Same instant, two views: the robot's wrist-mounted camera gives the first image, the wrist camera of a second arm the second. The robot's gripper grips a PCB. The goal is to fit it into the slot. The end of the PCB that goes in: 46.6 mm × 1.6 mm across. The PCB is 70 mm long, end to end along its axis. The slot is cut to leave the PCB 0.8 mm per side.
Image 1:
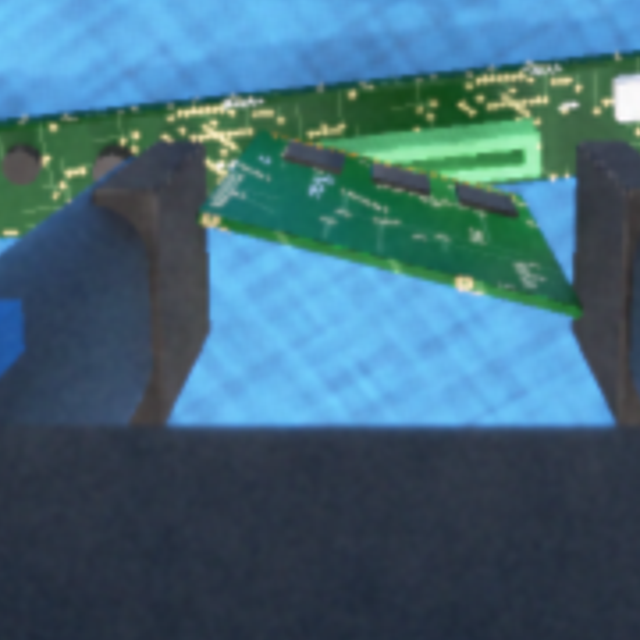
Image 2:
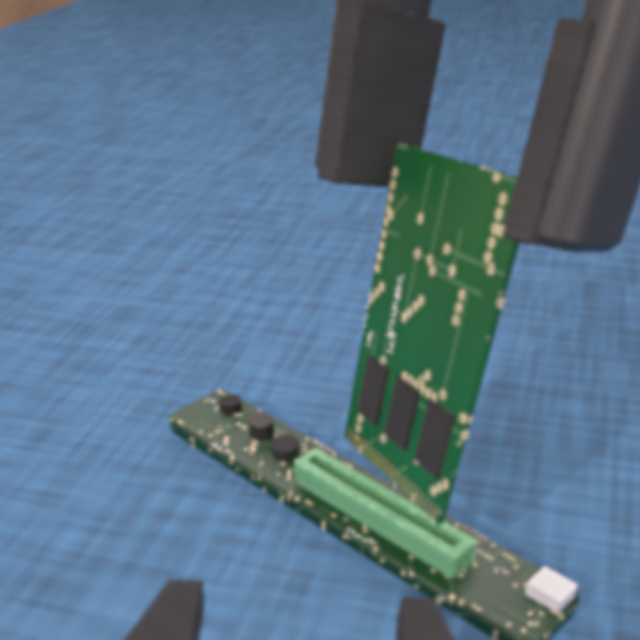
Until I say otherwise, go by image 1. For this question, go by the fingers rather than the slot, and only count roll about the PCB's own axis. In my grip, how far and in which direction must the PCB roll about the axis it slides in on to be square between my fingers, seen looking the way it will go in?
14.3° counterclockwise

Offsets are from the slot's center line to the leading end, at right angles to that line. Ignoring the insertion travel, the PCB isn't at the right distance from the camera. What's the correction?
Move it farther from the camera.

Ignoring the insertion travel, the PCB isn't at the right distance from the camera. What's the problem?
It's too close to the camera.

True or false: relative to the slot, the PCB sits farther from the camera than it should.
False

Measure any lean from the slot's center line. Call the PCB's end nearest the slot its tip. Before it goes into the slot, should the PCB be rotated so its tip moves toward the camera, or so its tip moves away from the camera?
It should be rotated so its tip moves toward the camera.

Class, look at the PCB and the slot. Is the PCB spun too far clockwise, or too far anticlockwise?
clockwise
